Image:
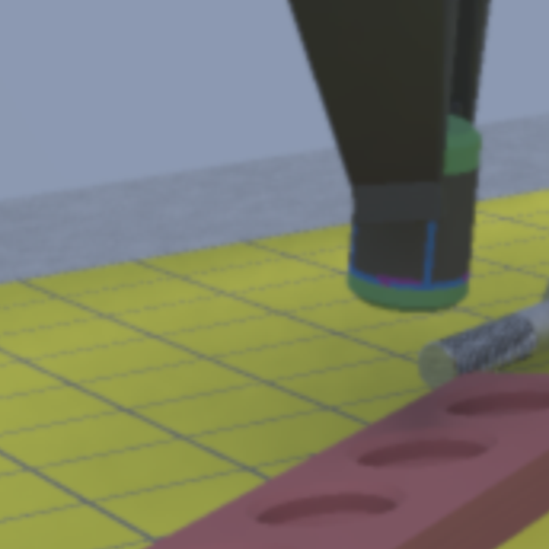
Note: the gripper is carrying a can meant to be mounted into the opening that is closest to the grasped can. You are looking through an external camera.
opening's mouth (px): [421, 447]
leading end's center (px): [406, 297]
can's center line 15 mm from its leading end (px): [412, 227]
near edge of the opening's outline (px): [423, 464]
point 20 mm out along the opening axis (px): [414, 351]
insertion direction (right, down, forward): [0.08, 1.00, 0.05]
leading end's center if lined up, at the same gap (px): [410, 304]
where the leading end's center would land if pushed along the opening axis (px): [418, 437]
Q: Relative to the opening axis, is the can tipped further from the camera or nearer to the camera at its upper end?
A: nearer
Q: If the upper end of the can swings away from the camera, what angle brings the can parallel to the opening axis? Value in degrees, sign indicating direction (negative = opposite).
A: 6
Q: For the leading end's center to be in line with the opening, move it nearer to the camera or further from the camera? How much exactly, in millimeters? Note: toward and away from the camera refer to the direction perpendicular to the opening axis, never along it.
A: Can't tell exactly from this view: probably between 14 mm nearer and 3 mm nearer. I'd look again from closer, or from another side.
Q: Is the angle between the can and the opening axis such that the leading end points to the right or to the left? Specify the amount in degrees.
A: left, 9°
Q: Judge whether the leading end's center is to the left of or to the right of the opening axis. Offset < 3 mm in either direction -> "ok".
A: ok
